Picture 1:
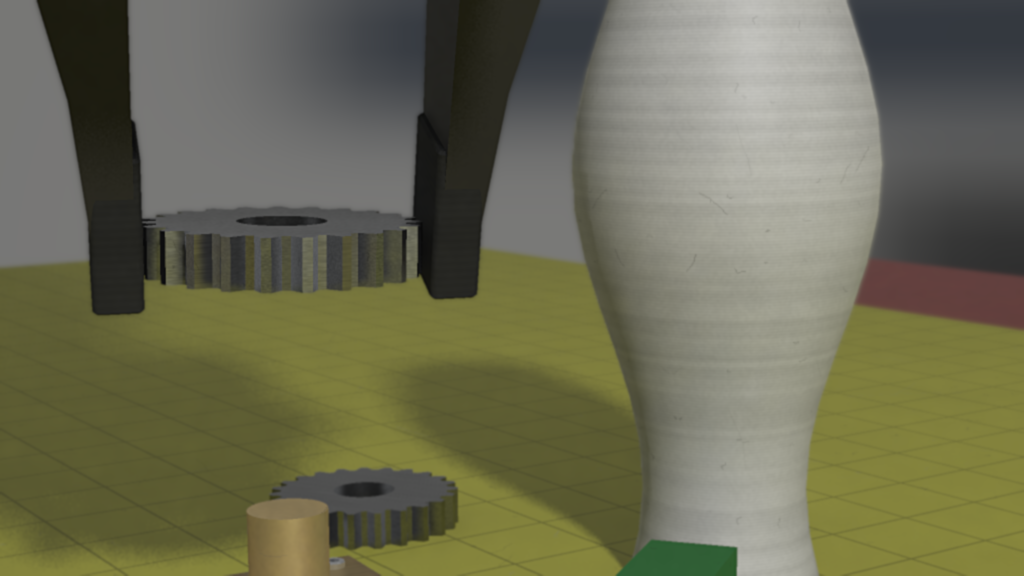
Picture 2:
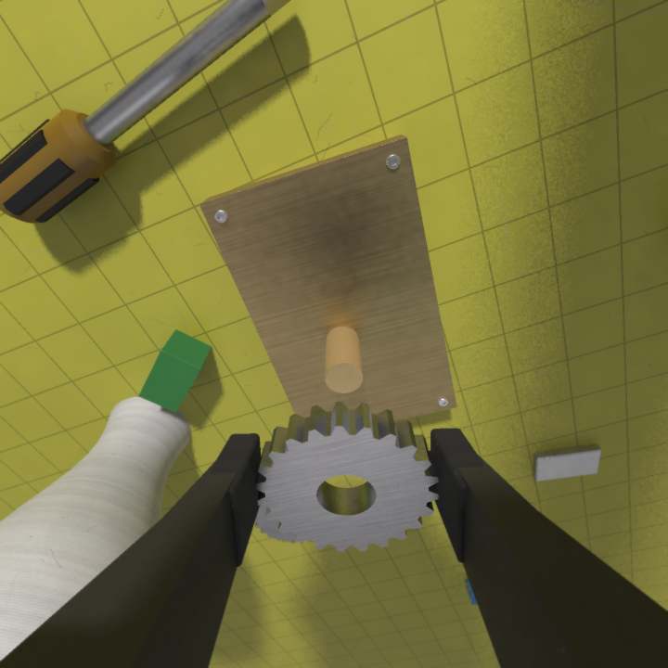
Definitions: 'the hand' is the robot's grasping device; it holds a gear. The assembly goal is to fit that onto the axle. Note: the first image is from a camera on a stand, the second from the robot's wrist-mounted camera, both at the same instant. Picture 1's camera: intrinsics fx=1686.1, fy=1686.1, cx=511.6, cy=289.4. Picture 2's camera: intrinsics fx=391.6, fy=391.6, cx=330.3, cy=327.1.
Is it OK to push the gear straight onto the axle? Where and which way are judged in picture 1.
Yes. It's lined up and straight, so slide it straight on.
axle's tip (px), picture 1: [287, 508]
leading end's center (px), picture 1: [282, 271]
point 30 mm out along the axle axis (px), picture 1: [281, 323]
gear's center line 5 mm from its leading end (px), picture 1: [282, 240]
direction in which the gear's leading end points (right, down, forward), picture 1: [-0.02, 0.99, 0.15]
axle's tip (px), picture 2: [343, 378]
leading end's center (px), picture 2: [346, 469]
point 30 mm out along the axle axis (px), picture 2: [346, 445]
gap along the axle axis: 38.2 mm
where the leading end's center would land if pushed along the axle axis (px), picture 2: [342, 378]
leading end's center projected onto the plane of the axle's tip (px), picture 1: [289, 509]
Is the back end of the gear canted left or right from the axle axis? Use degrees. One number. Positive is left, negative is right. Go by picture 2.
1
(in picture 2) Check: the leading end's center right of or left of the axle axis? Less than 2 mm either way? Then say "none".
none
